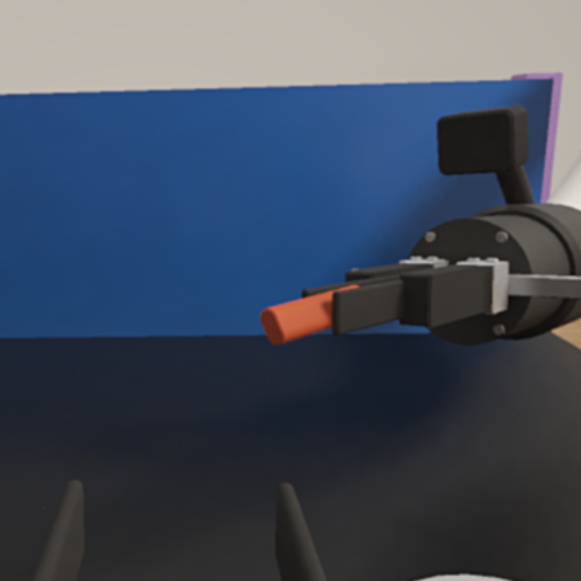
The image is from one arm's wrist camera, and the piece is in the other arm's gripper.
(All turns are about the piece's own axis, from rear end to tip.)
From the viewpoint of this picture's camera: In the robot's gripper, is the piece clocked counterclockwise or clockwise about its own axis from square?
counterclockwise
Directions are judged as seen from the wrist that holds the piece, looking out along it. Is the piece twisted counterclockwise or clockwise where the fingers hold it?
clockwise
